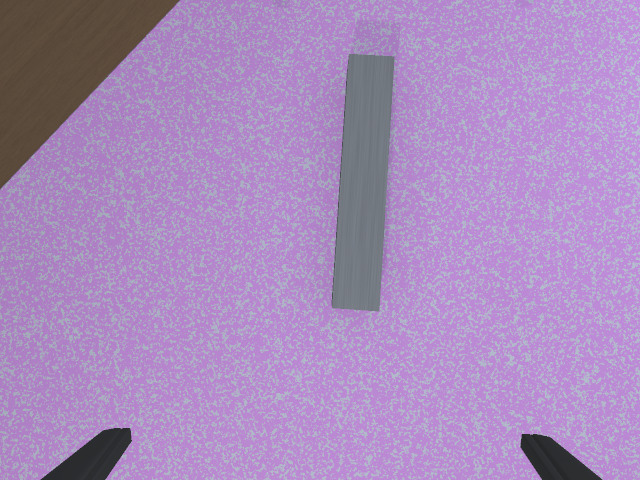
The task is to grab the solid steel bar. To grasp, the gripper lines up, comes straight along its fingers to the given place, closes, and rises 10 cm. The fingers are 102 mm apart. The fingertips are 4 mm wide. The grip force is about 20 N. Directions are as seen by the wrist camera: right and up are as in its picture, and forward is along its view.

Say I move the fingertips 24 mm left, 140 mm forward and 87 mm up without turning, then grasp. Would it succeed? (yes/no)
no
